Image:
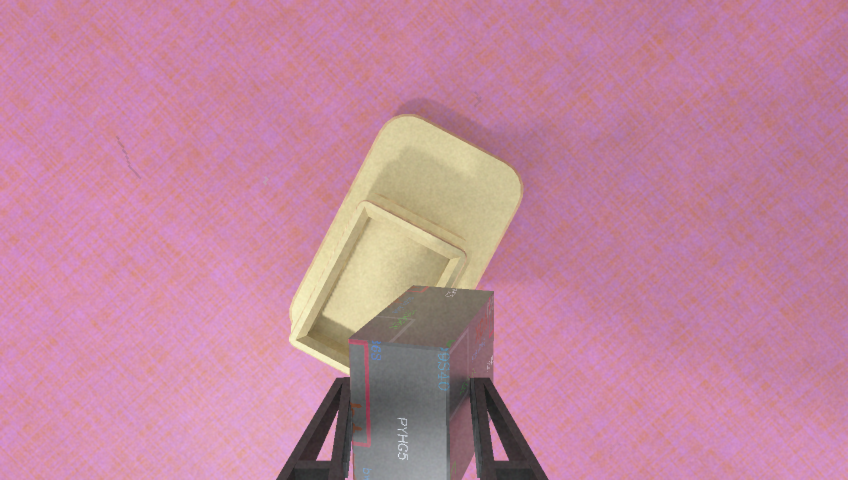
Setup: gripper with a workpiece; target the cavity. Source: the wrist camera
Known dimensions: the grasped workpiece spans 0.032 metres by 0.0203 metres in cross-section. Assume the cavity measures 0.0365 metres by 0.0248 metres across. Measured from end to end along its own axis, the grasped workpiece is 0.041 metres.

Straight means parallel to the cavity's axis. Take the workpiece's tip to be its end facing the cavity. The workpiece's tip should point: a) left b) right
a

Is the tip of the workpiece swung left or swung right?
It's swung right.

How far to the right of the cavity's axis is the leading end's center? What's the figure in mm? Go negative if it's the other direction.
20.0

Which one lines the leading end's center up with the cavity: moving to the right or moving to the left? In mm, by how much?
20.0 mm left

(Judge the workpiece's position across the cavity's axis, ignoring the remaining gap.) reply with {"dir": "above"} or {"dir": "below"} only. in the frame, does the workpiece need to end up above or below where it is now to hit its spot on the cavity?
{"dir": "above"}

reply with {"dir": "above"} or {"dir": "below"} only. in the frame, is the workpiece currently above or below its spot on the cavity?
{"dir": "below"}

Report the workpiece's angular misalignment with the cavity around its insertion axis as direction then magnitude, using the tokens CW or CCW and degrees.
CCW 27

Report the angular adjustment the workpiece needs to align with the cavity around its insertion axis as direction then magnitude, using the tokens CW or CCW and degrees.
CW 27

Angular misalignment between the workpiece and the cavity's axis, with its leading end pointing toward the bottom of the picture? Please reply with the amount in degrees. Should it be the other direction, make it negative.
-8

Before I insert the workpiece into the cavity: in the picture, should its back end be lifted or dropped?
Lifted

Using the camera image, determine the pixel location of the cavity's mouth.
(377, 298)

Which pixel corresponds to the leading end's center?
(453, 349)

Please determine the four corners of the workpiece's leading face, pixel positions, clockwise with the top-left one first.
(415, 286), (492, 292), (491, 412), (417, 403)

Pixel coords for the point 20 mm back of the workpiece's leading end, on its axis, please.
(430, 380)

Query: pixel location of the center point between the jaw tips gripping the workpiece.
(413, 384)

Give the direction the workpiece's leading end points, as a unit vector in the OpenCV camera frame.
[0.30, -0.20, 0.93]

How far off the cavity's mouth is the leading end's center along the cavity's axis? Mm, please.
Hard to tell from nearly end-on: roughly 0 to 20 mm. A look from the side would settle it.

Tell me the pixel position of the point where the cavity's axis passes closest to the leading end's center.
(372, 306)

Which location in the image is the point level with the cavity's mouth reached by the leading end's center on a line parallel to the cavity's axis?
(452, 338)
